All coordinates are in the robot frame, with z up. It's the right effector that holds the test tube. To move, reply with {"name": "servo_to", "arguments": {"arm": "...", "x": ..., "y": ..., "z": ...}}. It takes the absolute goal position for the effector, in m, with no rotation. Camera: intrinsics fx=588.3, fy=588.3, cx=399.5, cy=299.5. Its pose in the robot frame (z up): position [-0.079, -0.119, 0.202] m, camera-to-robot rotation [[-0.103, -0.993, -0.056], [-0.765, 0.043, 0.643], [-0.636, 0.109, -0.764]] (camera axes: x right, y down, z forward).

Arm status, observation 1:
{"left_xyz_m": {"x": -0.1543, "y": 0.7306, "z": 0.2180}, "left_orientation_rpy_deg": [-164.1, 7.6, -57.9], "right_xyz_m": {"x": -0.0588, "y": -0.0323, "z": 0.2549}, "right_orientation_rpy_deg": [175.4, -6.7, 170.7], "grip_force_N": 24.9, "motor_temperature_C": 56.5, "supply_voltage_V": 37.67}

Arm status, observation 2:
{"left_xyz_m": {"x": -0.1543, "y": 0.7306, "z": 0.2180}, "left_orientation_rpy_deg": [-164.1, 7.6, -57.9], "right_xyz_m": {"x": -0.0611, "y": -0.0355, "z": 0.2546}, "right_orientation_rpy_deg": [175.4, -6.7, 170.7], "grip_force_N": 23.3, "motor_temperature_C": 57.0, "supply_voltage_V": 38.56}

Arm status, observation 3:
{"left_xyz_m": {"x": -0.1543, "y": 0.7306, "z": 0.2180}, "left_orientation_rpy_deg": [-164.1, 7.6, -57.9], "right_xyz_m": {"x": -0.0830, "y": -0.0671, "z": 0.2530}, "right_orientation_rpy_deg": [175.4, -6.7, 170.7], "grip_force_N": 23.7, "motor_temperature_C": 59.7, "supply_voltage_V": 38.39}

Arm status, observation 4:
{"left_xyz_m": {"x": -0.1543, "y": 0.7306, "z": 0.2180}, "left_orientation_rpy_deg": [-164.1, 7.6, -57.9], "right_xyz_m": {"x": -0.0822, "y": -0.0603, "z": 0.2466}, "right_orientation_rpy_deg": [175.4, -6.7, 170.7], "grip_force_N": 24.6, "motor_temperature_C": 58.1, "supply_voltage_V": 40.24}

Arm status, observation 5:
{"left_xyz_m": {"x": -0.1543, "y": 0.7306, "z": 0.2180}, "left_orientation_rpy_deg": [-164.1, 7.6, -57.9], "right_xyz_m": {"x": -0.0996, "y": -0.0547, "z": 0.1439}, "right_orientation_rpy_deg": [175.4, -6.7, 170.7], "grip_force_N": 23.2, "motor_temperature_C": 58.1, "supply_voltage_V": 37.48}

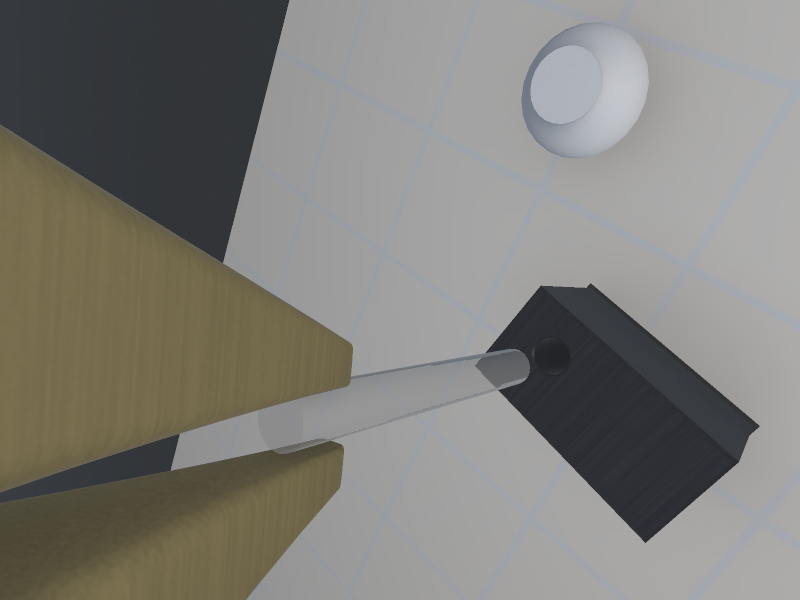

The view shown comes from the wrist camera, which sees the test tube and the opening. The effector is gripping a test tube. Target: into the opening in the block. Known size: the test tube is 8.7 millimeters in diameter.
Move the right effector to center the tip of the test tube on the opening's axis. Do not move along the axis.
{"name": "servo_to", "arguments": {"arm": "right", "x": -0.0992, "y": -0.0547, "z": 0.1439}}

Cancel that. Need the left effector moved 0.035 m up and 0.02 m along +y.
{"name": "servo_to", "arguments": {"arm": "left", "x": -0.1543, "y": 0.7506, "z": 0.2530}}
